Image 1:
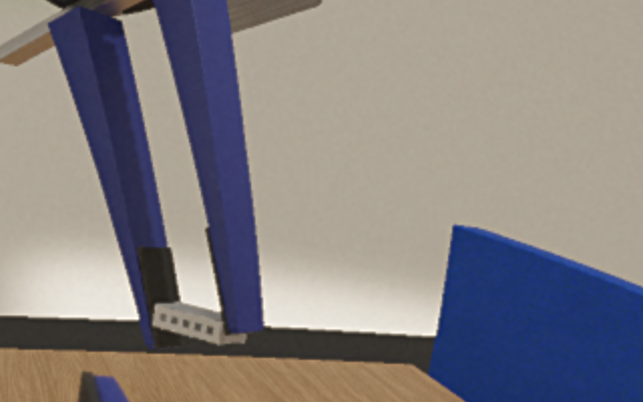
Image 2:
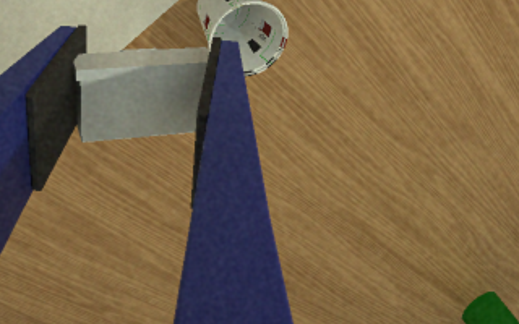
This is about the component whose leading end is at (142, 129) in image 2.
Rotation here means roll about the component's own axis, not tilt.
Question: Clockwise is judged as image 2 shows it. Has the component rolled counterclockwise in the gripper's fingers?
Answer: Yes
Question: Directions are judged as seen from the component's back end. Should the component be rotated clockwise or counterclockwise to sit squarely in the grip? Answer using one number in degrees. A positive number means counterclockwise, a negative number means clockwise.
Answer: -22.6
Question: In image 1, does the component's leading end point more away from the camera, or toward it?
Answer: Toward
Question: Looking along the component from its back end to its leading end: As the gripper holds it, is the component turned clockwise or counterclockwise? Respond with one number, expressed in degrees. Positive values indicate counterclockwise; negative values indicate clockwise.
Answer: 22.6
